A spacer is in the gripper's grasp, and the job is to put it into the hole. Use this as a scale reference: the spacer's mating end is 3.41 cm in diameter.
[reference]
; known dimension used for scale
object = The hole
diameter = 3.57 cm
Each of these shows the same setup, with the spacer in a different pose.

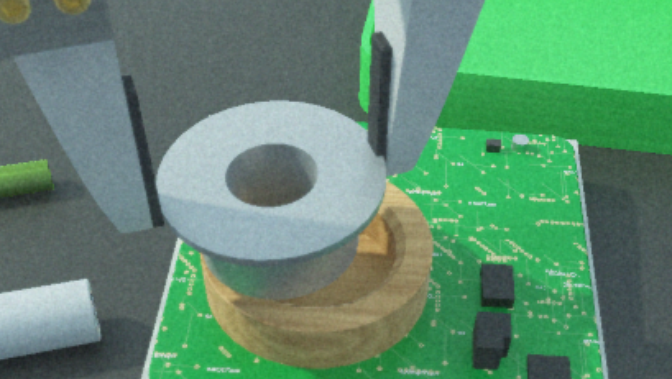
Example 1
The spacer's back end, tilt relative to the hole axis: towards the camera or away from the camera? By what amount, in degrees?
0.9° towards
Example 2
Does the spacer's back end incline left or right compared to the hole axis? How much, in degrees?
2.9° left

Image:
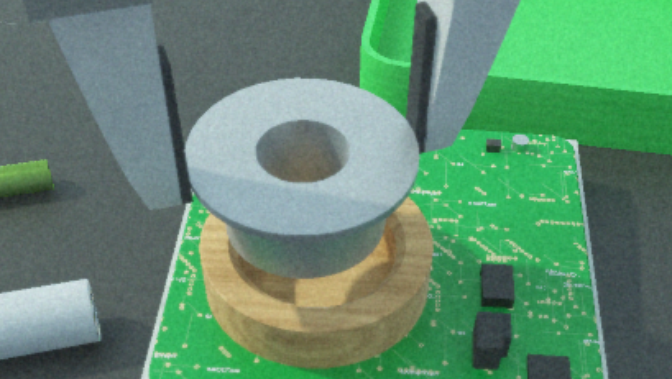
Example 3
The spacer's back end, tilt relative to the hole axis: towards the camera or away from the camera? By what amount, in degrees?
0.7° towards
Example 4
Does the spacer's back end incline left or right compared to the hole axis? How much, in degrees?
0.4° left

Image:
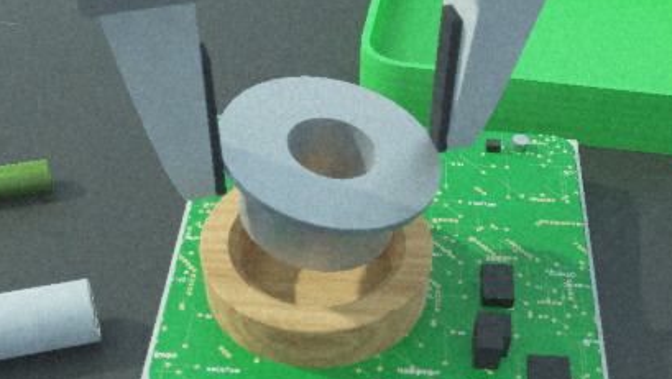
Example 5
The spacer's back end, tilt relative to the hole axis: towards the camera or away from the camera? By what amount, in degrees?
0.1° away
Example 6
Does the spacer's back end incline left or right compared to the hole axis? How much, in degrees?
10.4° right

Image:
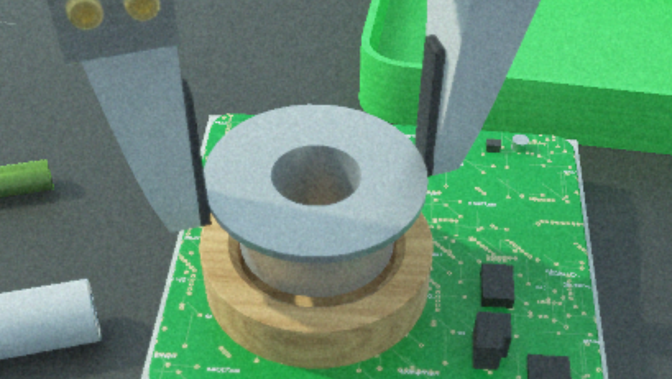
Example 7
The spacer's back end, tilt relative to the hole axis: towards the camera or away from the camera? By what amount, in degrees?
0.0°
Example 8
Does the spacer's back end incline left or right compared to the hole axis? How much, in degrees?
0.0°

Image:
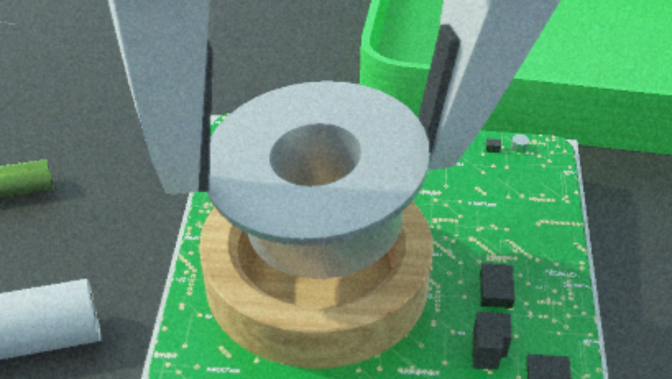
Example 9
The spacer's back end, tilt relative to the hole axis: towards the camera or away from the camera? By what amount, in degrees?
1.4° towards
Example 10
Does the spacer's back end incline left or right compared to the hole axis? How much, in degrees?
5.8° left

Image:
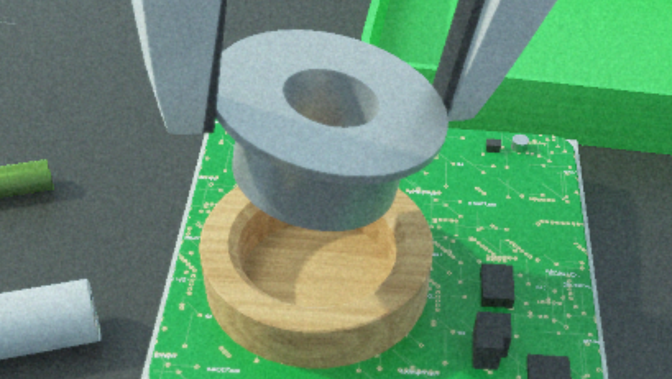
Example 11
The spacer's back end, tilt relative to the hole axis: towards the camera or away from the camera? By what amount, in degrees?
2.9° away
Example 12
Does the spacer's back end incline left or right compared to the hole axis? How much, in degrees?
10.2° right

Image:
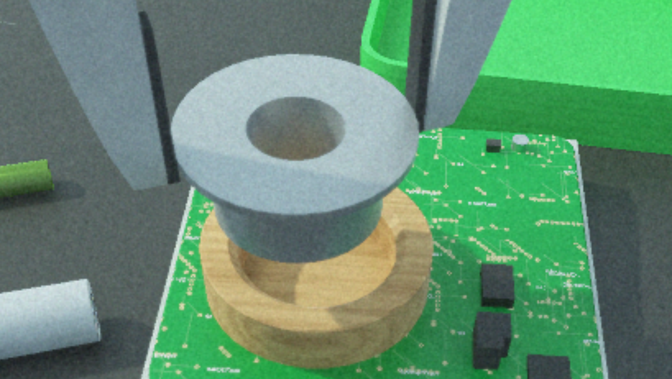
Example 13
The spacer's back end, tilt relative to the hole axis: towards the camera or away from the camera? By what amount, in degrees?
0.0°
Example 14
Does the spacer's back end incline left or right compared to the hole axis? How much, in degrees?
0.0°

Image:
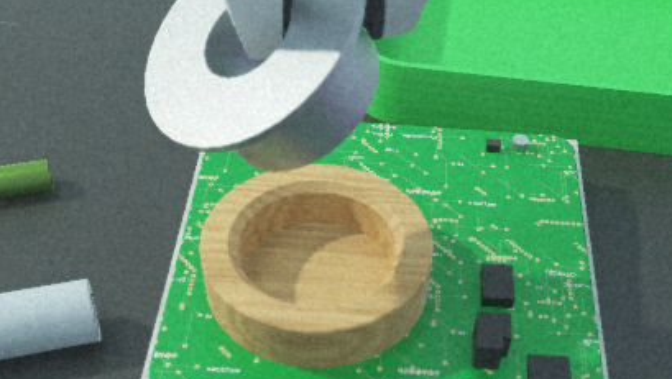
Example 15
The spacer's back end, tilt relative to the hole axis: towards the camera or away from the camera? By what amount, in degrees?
13.0° towards
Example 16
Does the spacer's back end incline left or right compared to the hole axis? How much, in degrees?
30.4° left
